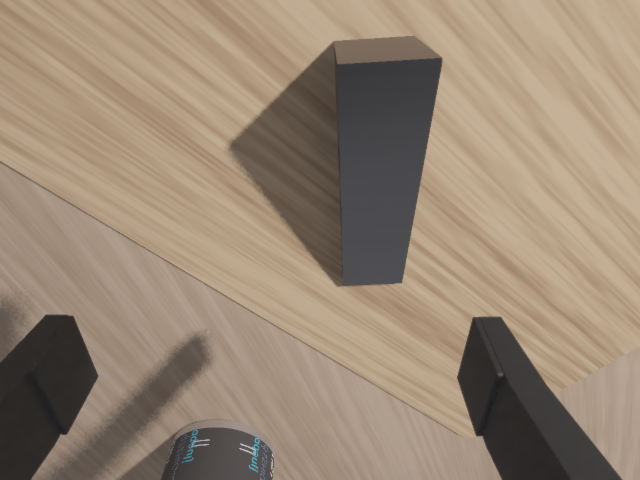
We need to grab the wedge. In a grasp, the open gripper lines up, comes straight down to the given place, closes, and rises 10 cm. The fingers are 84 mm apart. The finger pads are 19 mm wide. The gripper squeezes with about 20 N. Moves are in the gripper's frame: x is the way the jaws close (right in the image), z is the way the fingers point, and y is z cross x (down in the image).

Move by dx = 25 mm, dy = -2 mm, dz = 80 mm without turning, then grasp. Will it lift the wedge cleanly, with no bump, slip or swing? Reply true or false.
true

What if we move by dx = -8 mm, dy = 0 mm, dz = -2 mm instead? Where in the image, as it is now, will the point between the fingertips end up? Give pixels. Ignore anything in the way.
(238, 353)

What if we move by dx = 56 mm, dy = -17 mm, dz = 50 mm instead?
(474, 181)
